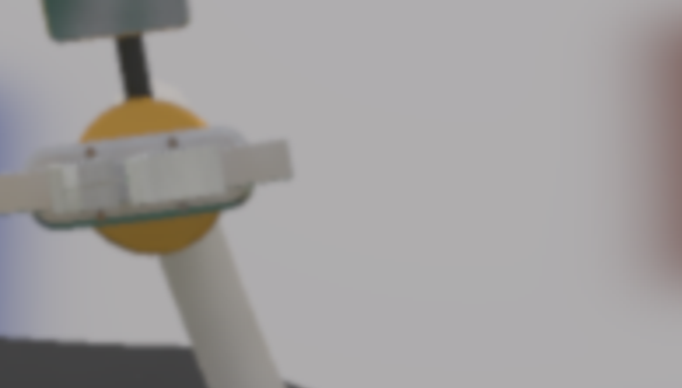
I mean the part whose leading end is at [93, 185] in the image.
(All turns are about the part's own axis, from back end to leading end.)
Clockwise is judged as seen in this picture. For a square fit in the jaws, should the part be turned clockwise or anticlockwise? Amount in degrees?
6° clockwise
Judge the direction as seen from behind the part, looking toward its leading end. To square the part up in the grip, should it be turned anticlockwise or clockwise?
Anticlockwise
